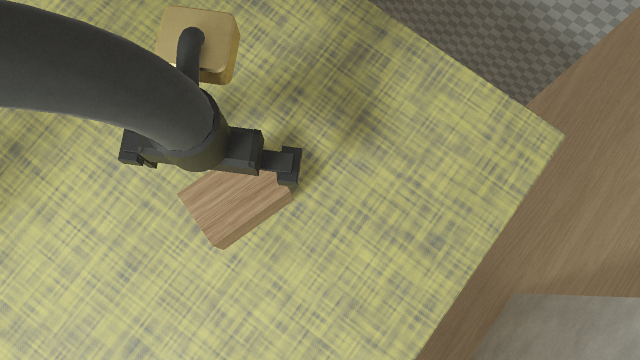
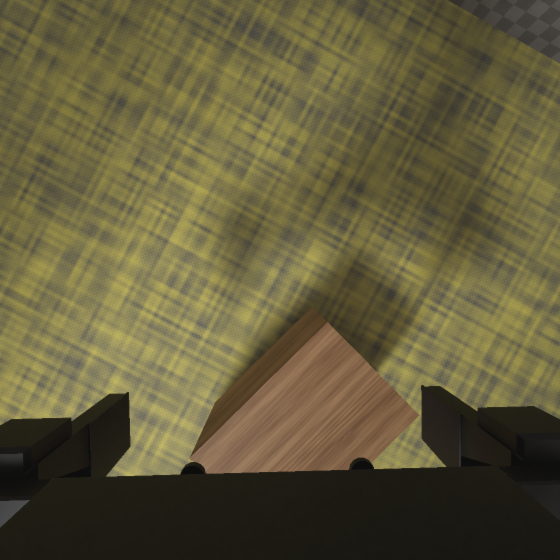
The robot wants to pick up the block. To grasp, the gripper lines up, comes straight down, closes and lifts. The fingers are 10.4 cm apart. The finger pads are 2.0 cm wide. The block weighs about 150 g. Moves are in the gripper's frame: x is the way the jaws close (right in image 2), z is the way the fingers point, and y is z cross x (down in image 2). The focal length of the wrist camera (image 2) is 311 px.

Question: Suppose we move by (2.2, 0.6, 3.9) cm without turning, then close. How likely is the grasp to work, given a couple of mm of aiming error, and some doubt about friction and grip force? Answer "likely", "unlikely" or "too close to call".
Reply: too close to call

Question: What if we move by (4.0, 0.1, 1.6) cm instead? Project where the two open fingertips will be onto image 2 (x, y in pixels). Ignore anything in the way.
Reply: (247, 402) and (499, 395)

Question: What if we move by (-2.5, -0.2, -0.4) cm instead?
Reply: (50, 419) and (353, 412)

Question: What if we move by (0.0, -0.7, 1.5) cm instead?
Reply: (146, 384) and (403, 378)

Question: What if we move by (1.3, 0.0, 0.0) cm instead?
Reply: (167, 418) and (457, 411)
